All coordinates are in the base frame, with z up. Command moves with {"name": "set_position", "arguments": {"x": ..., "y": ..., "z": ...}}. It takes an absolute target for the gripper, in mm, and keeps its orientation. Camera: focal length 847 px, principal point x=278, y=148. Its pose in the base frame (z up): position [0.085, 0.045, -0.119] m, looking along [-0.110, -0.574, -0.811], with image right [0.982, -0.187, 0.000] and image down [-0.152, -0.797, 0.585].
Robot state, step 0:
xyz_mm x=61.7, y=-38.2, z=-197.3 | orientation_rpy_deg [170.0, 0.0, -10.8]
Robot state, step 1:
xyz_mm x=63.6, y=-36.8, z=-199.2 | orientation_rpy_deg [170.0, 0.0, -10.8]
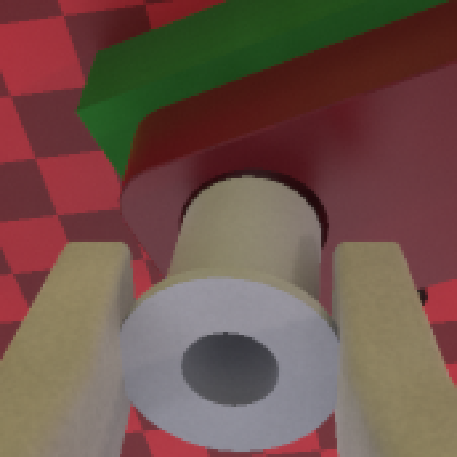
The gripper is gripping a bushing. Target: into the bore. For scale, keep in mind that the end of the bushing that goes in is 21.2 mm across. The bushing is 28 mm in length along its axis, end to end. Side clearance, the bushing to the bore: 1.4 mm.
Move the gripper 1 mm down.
{"name": "set_position", "arguments": {"x": 63.6, "y": -36.8, "z": -200.2}}
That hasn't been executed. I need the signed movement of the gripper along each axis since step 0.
x=1.9, y=1.4, z=-1.9
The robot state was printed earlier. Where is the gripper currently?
x=63.6, y=-36.8, z=-199.2
